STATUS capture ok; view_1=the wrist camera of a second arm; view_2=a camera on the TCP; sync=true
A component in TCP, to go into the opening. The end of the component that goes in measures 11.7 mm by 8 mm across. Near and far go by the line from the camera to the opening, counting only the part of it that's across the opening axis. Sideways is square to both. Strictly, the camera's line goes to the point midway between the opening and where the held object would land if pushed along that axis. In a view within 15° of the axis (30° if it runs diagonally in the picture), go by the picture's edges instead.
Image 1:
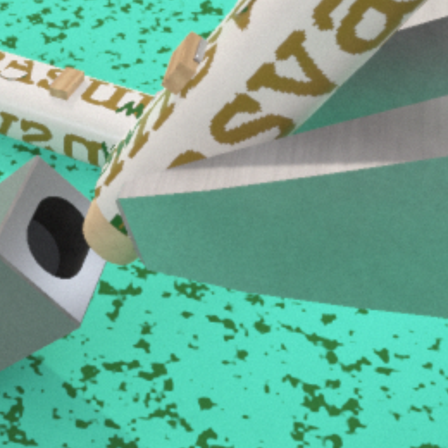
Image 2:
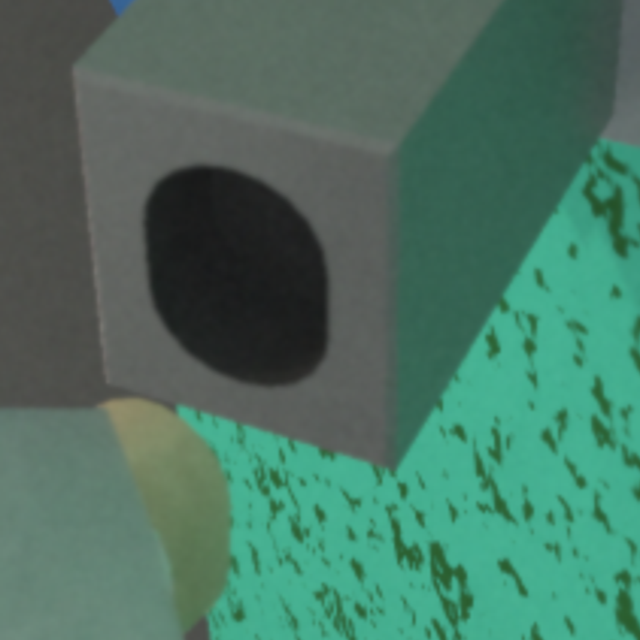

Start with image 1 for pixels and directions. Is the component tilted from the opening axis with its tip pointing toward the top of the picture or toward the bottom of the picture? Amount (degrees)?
down, 12°

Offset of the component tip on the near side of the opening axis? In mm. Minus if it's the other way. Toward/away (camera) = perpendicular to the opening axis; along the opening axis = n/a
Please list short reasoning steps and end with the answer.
Image 1: tip at (112, 231), opening at (59, 236)
Image 2: tip at (162, 501), opening at (235, 279)
Let g be the gap along the axis, d the offset away from image 1's camera, and s the offset downward in image 1
s ≈ 3.1 mm
In image 1 it looks 6.0 mm out along the axis: 0.74 g + 0.68 d - 0.01 s = 6.0
In image 2 it looks 10.1 mm out along the axis: 0.73 g - 0.68 d - 0.07 s = 10.1
Solving: g = 11.1 mm, d = -3.2 mm
=> 3.2

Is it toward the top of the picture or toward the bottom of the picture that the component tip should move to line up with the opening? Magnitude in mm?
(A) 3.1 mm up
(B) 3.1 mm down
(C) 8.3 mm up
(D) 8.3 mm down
A
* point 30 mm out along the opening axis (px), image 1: (217, 134)
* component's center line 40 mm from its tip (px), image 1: (318, 9)
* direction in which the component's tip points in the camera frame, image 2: [0.63, -0.47, 0.62]
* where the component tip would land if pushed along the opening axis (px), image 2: (267, 353)
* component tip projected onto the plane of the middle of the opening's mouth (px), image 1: (58, 264)
